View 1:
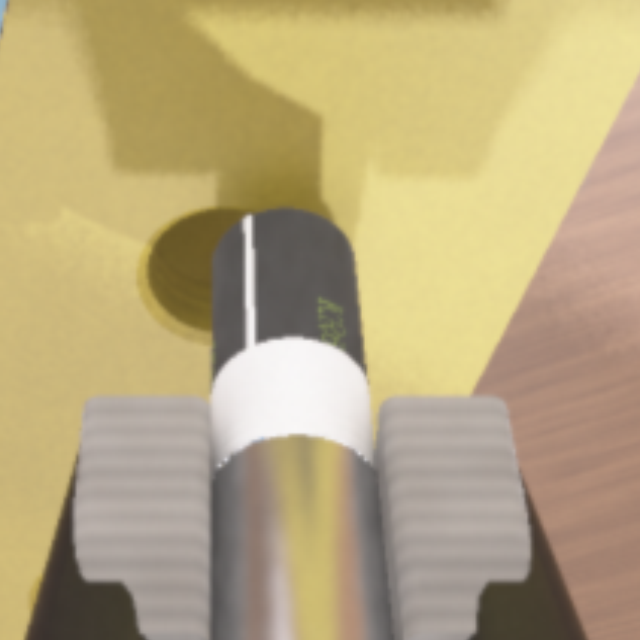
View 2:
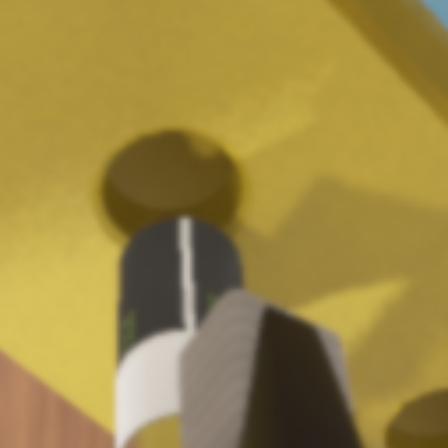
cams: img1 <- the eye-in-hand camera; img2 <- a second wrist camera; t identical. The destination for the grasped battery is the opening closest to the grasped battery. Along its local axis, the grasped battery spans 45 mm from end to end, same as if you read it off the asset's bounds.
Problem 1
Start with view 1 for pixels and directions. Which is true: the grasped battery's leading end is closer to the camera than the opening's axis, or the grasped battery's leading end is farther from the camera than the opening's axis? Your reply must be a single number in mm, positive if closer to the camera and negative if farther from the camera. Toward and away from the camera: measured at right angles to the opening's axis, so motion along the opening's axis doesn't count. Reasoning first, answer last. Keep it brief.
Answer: View 1: tip at [283, 264], opening at [224, 279]
View 2: tip at [179, 267], opening at [172, 197]
Let g be the gap along the axis, d the offset away from view 1's camera, and s the offset to the right in view 1
s ≈ 4.4 mm
In view 1 it looks -1.1 mm out along the axis: 0.6 g + 0.8 d - 0.02 s = -1.1
In view 2 it looks 5.8 mm out along the axis: 0.55 g - 0.44 d + 0.71 s = 5.8
Solving: g = 2.4 mm, d = -3.1 mm
Final answer: 3.1

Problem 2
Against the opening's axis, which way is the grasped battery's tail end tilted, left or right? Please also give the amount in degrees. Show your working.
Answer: Tip at [283, 264]
30 mm back along its center line: [298, 564]
If it were straight, that would be at [291, 564]
The difference has a component of 6.6 px right
At about 16.74 px/mm, that's 6.6 / 16.74 = 0.4 mm
Its tail end leans asin(0.4 / 30) = 1° that way, so its tip points left
Final answer: Right, 1 deg
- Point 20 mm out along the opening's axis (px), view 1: [221, 460]
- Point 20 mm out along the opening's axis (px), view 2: [180, 349]
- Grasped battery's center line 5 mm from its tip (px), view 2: [181, 303]
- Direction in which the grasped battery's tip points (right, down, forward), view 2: [0.00, -0.66, 0.75]
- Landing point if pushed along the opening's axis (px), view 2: [178, 250]
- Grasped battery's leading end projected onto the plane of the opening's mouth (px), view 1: [283, 244]

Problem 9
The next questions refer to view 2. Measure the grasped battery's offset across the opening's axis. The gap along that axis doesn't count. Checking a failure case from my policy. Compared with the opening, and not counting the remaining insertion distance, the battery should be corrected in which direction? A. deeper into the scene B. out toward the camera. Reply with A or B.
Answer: B

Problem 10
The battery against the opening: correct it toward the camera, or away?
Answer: toward the camera
